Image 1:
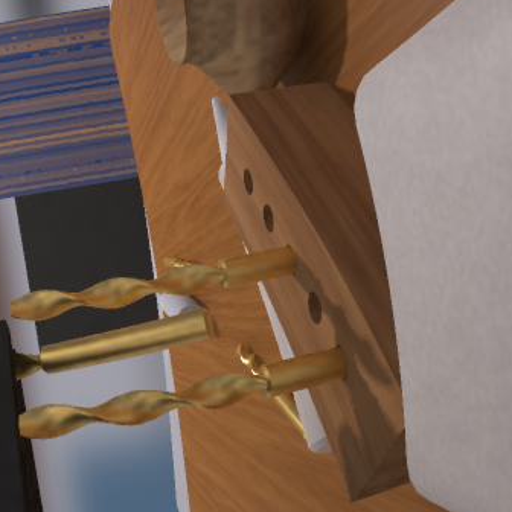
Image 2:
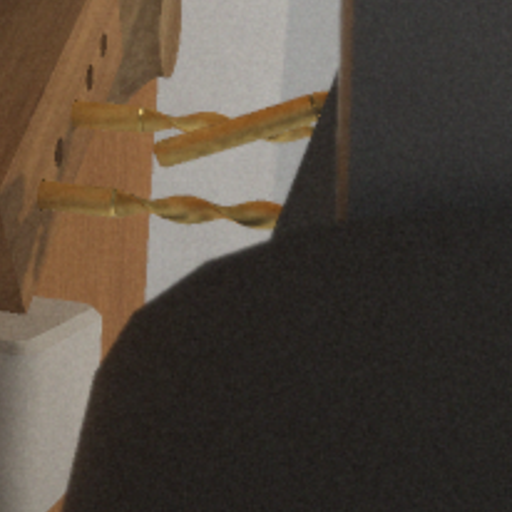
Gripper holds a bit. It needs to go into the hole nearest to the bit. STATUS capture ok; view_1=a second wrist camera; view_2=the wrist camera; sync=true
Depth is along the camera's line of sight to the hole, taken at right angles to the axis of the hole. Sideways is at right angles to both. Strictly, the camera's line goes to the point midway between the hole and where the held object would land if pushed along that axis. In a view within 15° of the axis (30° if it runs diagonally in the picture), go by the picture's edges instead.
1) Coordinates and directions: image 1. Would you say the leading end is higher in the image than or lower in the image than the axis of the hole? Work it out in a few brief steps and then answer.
Leading end at (210, 322), hole at (314, 308)
Gap along the axis ≈ 14.0 mm
Pushed straight in, it lands at (311, 301)
Its miss has a component of 7.7 px up in the image
Scale that way ≈ 7.76 px/mm
Offset = 7.7 / 7.76 = 1.0 mm
Final answer: higher
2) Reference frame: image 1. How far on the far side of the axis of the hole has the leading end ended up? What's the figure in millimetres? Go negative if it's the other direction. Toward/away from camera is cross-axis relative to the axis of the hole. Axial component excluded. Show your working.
Image 1: leading end at (210, 322), hole at (314, 308)
Image 2: leading end at (158, 155), hole at (59, 152)
Let g be the gap along the axis, d the offset away from image 1's camera, and s the offset downward in image 1
s ≈ -1.0 mm
In image 1 it looks 13.2 mm out along the axis: 0.92 g + 0.39 d = 13.2
In image 2 it looks -0.9 mm across the axis (down is positive): -0.99 d + 0.11 s = -0.9
Solving: g = 14.0 mm, d = 0.8 mm
Final answer: +0.8
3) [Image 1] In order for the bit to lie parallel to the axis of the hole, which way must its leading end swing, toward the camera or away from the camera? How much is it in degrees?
away, 21°
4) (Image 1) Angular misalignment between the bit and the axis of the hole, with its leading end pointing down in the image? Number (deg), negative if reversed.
-3
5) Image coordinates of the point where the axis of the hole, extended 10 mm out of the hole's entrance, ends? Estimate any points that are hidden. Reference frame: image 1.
(243, 324)
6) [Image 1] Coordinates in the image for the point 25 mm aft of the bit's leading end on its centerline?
(31, 363)
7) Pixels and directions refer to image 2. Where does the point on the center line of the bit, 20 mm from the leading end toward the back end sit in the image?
(295, 113)
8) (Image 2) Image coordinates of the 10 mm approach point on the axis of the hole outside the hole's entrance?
(128, 159)
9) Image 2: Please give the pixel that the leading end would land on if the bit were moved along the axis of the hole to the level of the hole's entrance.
(61, 146)
